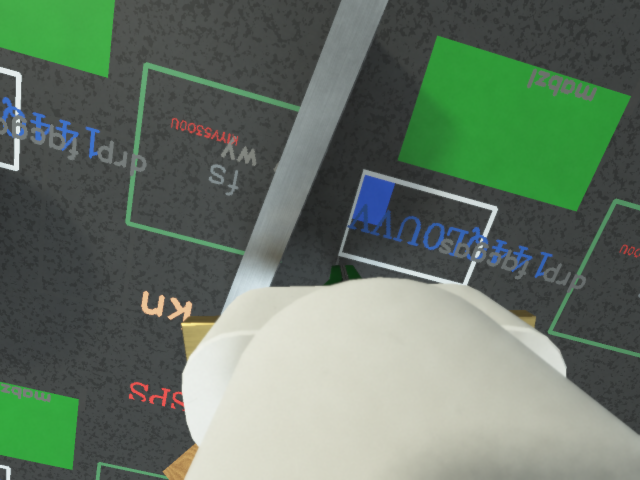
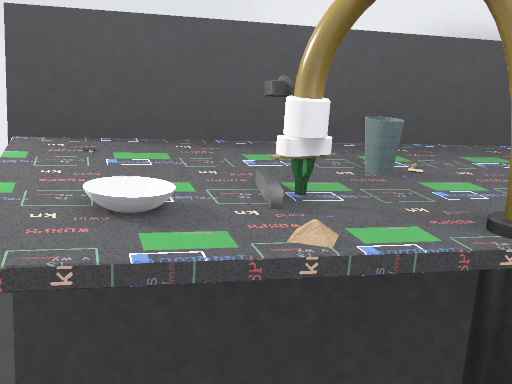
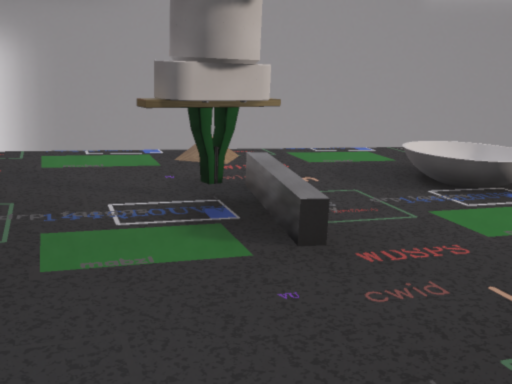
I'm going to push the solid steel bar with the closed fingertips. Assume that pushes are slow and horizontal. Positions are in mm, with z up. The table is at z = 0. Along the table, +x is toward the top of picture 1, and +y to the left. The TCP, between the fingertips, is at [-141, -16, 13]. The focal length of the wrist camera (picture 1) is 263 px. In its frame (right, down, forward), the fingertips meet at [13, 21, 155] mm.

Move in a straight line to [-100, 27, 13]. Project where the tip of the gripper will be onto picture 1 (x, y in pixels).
[266, 205]

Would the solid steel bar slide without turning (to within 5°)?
No

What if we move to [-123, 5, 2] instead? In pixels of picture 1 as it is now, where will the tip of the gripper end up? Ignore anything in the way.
[308, 242]
